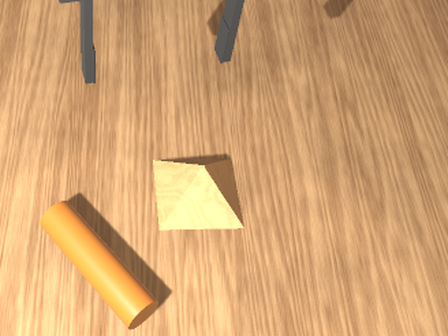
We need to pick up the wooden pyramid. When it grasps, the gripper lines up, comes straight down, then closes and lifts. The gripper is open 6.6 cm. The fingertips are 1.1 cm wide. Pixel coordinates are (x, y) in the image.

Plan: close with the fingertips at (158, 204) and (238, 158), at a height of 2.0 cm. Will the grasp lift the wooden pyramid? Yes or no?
No
